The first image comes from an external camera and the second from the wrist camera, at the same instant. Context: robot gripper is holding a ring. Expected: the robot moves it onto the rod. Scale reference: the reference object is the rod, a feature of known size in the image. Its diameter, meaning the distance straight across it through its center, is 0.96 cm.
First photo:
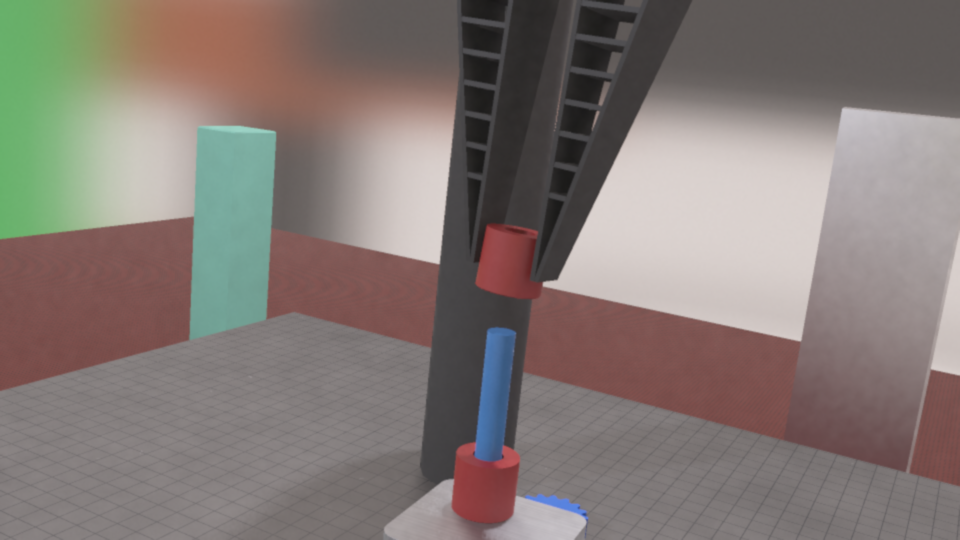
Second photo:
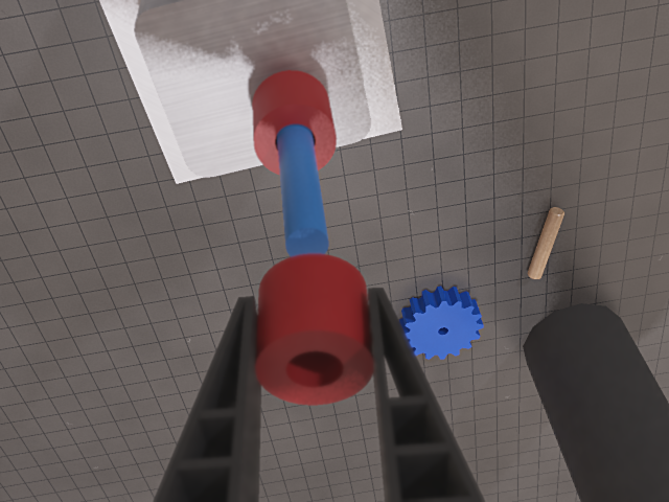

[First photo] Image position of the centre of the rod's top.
[501, 331]
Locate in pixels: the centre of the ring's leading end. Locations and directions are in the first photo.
[507, 290]
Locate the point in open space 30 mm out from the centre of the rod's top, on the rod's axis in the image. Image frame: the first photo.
[511, 245]
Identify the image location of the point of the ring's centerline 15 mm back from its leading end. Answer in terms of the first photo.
[516, 246]
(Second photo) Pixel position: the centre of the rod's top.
[307, 245]
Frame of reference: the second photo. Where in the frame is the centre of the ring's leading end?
[312, 291]
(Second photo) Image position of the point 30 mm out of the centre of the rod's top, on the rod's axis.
[318, 341]
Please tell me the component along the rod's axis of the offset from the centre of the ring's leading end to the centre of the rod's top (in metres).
0.0144
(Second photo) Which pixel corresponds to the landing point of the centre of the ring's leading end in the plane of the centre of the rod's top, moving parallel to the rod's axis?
[307, 248]
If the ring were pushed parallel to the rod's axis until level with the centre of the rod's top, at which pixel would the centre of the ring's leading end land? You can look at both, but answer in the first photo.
[503, 331]
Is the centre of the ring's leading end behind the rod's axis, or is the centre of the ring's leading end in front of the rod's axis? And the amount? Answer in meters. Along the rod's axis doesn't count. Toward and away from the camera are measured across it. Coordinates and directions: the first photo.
0.0009 m behind
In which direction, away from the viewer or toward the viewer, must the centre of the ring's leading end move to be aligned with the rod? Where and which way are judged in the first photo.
Toward
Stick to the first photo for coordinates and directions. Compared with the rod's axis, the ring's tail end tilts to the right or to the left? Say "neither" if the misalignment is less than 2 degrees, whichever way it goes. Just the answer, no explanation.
Right
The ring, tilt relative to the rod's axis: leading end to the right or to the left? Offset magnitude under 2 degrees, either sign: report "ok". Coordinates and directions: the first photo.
Left
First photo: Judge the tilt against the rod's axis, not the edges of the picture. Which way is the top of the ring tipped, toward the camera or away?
away
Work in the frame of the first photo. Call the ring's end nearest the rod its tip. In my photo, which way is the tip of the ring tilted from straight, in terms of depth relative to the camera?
Toward the camera
